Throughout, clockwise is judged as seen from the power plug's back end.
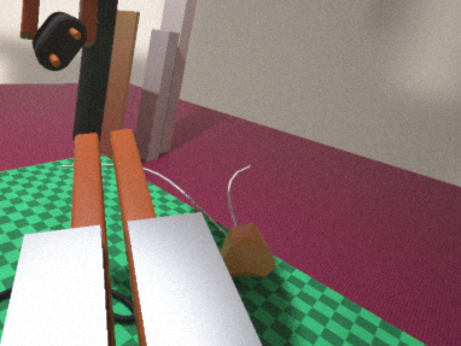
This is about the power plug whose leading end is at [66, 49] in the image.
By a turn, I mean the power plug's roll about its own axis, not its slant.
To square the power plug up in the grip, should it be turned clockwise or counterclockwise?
clockwise
